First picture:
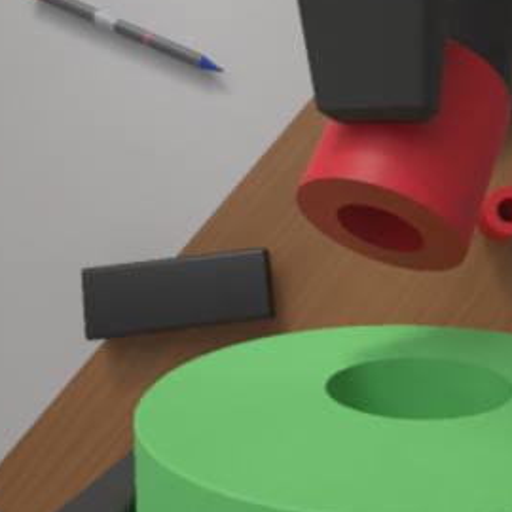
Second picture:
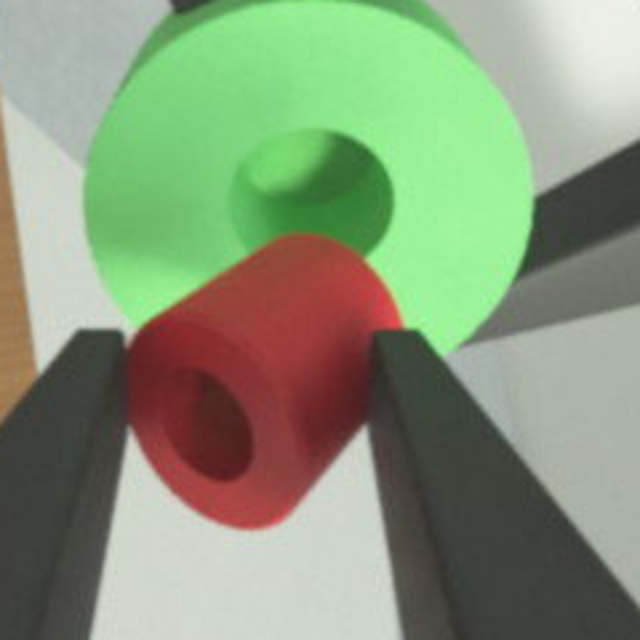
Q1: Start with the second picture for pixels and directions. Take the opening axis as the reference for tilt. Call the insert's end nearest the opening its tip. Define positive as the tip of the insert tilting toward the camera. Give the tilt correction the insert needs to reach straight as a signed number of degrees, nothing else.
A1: 10

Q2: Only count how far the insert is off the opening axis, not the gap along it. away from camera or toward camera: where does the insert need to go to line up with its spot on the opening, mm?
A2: toward camera, 5.7 mm

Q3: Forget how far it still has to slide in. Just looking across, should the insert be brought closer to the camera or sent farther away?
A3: closer

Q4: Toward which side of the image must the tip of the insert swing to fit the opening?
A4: Left

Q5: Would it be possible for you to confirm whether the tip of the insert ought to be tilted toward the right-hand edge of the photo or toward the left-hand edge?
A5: It ought to be tilted toward the left-hand edge.
